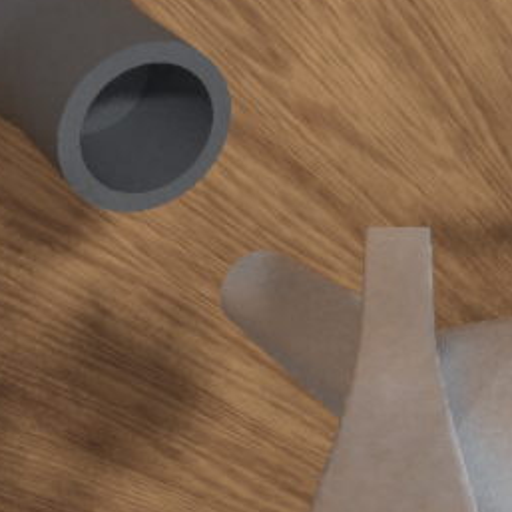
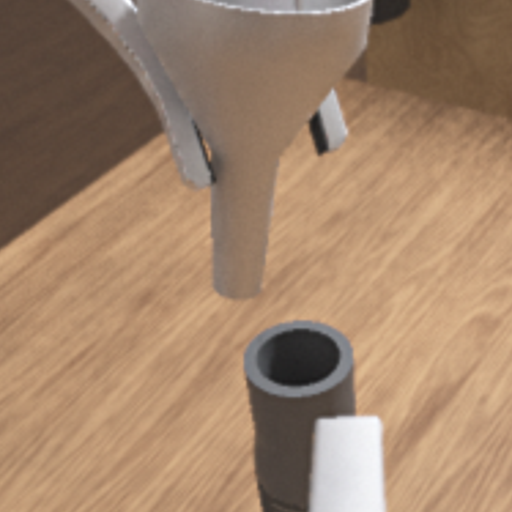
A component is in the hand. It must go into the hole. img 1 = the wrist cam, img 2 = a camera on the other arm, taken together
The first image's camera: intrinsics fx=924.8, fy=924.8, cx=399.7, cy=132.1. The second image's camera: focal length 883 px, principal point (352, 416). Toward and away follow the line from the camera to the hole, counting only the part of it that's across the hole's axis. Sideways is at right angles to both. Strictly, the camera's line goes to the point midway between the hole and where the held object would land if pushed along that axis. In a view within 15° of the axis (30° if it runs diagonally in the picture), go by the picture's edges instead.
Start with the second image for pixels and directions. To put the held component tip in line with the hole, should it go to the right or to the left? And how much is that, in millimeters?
right, 13.0 mm

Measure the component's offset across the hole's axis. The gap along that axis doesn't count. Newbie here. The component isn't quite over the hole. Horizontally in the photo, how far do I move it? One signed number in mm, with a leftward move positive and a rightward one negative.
-13.0 mm

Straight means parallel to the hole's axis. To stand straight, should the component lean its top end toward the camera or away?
toward

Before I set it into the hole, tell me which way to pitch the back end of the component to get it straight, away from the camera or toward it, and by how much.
Toward the camera by 3°

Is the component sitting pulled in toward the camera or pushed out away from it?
Pulled in toward the camera, 4.3 mm.

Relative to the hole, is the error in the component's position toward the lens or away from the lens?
Toward the lens

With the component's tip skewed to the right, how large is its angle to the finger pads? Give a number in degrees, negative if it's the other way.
-11

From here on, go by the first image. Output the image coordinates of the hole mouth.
(149, 129)

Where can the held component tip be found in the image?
(256, 288)

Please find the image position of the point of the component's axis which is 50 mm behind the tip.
(494, 454)

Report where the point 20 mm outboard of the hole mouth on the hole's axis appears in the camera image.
(210, 183)

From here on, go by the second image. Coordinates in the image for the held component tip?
(236, 285)

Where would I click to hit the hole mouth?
(298, 356)

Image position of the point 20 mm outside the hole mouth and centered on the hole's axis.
(292, 299)

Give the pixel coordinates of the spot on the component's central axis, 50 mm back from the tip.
(250, 80)

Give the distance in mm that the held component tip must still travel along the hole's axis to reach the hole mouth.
29.7 mm

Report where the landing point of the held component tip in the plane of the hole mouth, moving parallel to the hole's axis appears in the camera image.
(251, 374)

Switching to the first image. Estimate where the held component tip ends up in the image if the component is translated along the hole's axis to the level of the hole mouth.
(164, 198)

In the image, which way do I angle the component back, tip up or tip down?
Tip up
